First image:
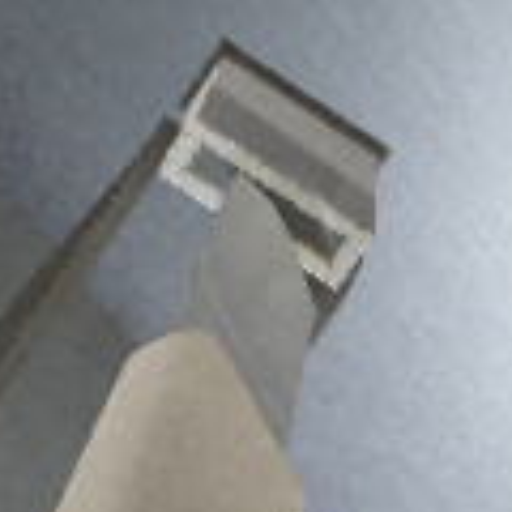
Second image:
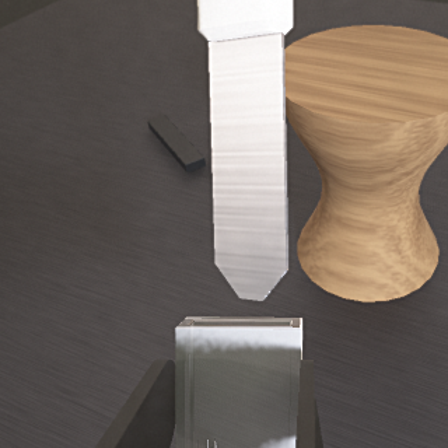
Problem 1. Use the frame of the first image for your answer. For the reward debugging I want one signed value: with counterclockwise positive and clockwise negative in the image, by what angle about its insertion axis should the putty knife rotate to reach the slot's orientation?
29°
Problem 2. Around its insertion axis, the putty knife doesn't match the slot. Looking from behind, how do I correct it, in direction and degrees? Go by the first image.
Counter-clockwise by 29°
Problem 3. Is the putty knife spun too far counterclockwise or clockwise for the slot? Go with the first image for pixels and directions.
Clockwise
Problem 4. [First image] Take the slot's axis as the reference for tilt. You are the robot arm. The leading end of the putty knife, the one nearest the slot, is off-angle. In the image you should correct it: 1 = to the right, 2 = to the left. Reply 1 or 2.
2
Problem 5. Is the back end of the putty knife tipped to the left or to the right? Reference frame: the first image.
left
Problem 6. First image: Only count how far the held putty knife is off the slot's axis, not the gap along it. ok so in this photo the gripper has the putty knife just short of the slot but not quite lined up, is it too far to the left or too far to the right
too far to the right
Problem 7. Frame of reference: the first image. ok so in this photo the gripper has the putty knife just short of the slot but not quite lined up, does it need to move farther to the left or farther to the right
farther to the left
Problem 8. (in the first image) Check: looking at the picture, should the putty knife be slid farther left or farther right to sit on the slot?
Farther left
